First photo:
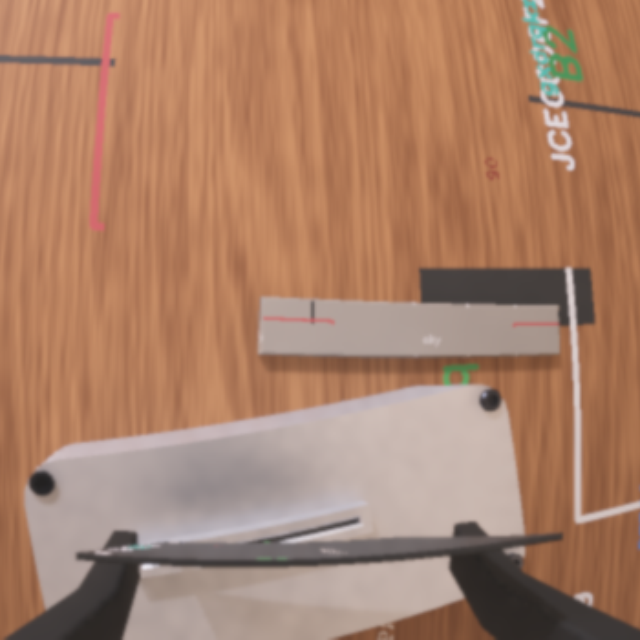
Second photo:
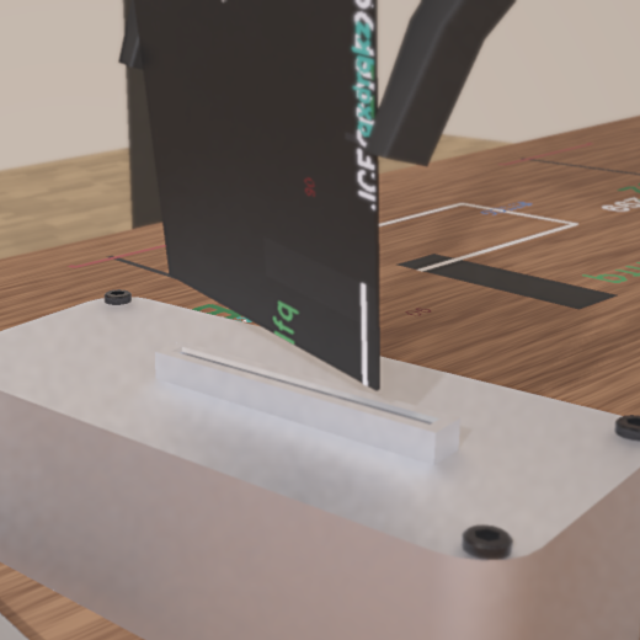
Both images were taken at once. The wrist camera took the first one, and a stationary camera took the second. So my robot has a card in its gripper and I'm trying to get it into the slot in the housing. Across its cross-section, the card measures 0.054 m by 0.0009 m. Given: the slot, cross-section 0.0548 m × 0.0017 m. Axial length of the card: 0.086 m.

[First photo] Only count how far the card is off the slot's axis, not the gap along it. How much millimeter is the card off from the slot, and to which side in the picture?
5.1 mm to the right
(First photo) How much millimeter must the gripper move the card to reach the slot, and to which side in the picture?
5.1 mm to the left
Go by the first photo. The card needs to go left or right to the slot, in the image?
Left
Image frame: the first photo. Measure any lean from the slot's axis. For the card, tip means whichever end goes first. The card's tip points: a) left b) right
b
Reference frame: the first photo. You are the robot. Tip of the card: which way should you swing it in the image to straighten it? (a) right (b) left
b
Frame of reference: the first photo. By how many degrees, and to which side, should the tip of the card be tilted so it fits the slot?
9° to the left
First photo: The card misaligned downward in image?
No
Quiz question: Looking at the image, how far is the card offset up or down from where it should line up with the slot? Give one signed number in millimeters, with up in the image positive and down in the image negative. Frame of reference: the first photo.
+2.2 mm
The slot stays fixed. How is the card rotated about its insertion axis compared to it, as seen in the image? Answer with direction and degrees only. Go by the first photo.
clockwise 10 degrees
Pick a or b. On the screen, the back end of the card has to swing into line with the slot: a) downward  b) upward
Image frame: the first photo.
a
